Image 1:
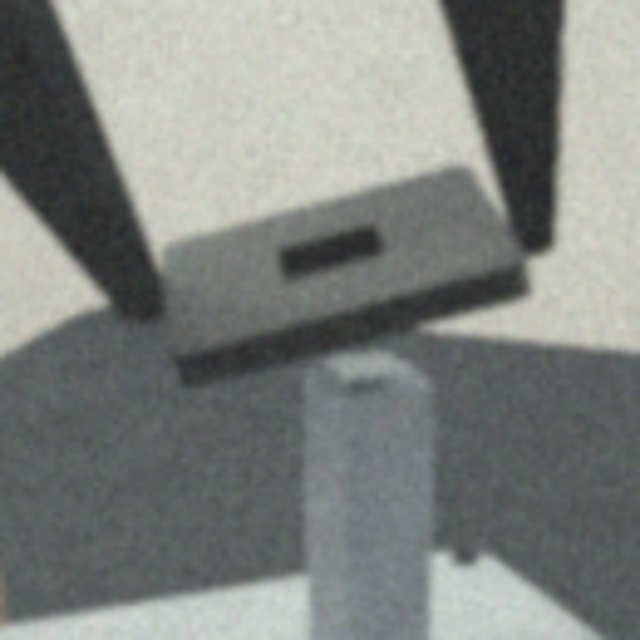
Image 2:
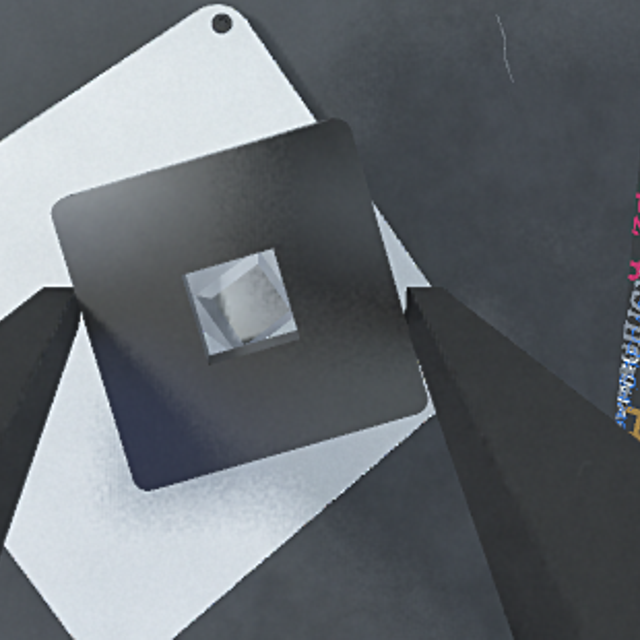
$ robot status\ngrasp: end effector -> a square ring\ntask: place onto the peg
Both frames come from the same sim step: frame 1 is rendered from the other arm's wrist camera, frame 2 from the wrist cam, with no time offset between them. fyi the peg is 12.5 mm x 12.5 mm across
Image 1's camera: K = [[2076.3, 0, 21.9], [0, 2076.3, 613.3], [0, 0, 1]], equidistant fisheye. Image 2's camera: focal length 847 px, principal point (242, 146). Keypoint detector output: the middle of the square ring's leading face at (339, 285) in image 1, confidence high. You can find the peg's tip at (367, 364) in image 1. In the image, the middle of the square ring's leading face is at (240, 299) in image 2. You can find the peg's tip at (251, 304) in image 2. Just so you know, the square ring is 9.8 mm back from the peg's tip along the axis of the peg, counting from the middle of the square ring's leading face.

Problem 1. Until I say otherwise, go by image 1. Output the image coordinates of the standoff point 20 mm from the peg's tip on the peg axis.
(365, 211)
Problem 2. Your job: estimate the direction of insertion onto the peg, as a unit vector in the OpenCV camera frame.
[0.06, 0.92, 0.39]
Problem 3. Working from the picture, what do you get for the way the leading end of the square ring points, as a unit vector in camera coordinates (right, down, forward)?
[0.31, 0.85, 0.43]
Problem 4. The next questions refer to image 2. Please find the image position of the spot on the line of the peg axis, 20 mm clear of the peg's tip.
(284, 318)
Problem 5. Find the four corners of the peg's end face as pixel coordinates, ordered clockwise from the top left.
(211, 298), (257, 263), (290, 310), (245, 345)
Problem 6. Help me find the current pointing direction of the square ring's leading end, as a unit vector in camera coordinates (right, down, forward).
[0.00, -0.06, 1.00]
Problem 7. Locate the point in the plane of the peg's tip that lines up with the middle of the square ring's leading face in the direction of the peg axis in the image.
(227, 293)
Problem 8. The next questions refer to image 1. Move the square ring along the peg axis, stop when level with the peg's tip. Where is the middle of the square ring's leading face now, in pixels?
(341, 359)
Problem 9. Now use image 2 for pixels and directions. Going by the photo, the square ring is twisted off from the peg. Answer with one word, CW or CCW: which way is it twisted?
CW
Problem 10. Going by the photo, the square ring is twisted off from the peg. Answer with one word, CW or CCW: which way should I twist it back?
CCW
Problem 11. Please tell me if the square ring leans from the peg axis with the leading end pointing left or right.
Right
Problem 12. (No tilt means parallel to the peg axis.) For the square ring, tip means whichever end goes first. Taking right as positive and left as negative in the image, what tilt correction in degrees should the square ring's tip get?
-12°
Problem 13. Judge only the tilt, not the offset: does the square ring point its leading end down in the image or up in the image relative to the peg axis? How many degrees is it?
Up, 8°
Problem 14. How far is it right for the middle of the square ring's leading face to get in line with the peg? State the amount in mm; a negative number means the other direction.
+3.8
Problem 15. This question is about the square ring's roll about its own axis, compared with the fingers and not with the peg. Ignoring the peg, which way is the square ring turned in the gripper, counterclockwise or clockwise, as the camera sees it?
It's turned counterclockwise in the gripper.
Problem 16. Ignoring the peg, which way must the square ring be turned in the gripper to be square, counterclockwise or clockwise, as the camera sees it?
It must be turned clockwise in the gripper.
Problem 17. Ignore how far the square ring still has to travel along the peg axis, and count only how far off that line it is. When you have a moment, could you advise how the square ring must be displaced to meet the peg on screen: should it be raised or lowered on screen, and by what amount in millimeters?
Lowered, 1.7 mm
